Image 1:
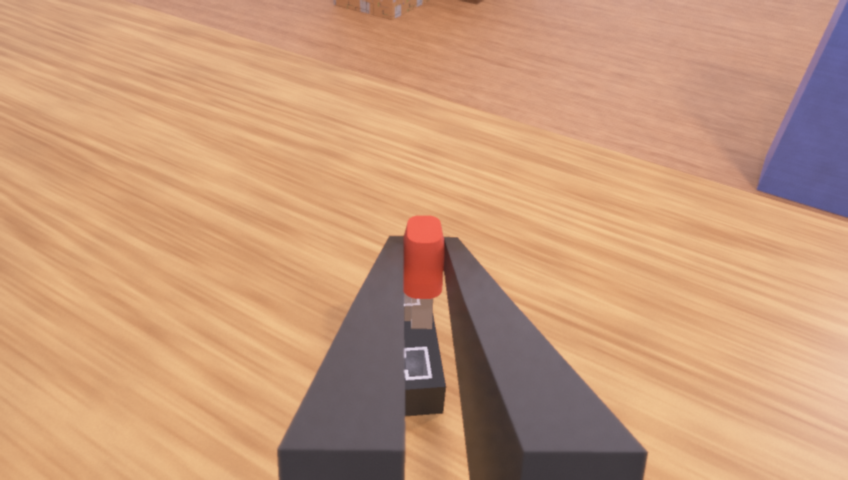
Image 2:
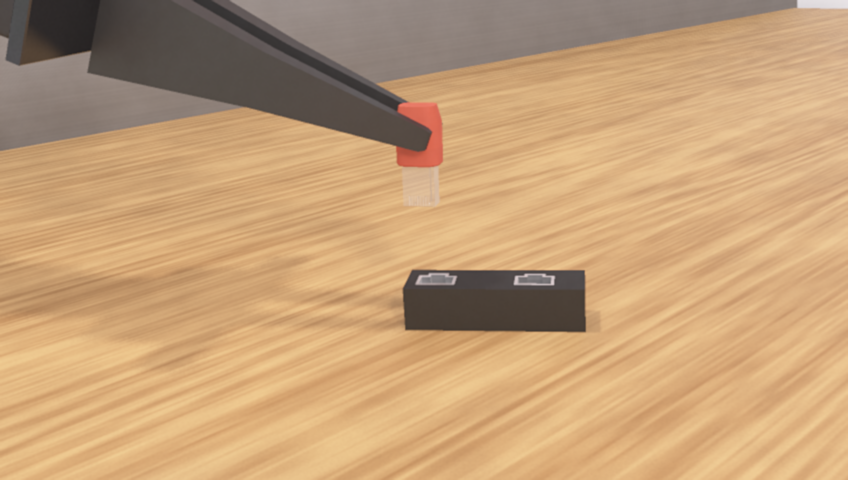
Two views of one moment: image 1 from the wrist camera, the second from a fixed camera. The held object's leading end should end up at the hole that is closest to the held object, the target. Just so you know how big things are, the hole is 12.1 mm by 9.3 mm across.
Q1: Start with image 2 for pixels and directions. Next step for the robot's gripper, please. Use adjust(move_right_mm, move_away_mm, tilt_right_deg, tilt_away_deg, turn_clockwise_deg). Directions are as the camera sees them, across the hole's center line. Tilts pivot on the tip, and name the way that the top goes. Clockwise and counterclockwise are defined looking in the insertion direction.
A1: adjust(3.9, -0.6, -1, -1, -6)
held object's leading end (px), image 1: [421, 316]
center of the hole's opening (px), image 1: [416, 363]
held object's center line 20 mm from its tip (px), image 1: [422, 270]
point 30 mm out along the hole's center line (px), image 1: [419, 305]
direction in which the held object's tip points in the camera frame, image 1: [-0.03, 0.78, 0.63]
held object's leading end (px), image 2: [421, 204]
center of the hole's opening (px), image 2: [436, 280]
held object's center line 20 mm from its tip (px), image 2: [419, 149]
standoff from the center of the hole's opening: 29 mm
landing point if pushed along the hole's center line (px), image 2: [425, 280]
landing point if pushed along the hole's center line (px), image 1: [418, 371]
